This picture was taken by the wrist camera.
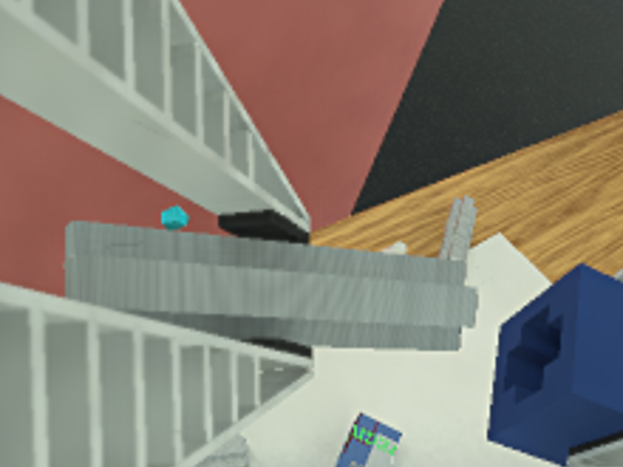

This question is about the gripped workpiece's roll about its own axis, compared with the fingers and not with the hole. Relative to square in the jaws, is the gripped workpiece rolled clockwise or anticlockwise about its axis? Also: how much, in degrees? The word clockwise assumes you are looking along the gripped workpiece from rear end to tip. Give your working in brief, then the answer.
Across its tip, its midline runs from [452, 346] to [457, 266]
Square in the fingers, that would run from [455, 346] to [454, 266]
So it's rolled about 11° clockwise
So: clockwise, 11°

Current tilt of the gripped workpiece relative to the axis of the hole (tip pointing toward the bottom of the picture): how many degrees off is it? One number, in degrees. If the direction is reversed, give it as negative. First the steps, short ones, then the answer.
Tip at [454, 306]
50 mm back along its center line: [213, 289]
If it were straight, that would be at [220, 207]
The difference has a component of 77.3 px toward the bottom of the picture
At about 5.61 px/mm, that's 77.3 / 5.61 = 13.8 mm
Its rear end leans asin(13.8 / 50) = 16° that way, so its tip points toward the top of the picture
So: -16

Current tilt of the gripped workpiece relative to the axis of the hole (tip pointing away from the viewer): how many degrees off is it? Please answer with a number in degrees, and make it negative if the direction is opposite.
+12

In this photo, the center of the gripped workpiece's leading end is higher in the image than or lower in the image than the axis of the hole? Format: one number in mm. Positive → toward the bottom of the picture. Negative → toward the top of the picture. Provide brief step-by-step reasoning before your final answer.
Tip at [454, 306], hole at [531, 355]
Gap along the axis ≈ 19.6 mm
Pushed straight in, it lands at [532, 339]
Its miss has a component of 14.9 px toward the top of the picture
Scale that way ≈ 4.66 px/mm
Offset = 14.9 / 4.66 = 3.2 mm
So: -3.2

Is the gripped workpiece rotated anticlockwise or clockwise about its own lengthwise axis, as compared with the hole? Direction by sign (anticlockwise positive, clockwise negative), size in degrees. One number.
-28

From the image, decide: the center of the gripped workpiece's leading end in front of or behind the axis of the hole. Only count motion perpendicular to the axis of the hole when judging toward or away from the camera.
behind

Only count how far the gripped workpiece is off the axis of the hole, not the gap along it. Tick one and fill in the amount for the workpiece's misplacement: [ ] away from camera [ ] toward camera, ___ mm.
Away from camera, 2.8 mm
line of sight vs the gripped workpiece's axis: 59°
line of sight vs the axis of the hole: 63°
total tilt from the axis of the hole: 20°
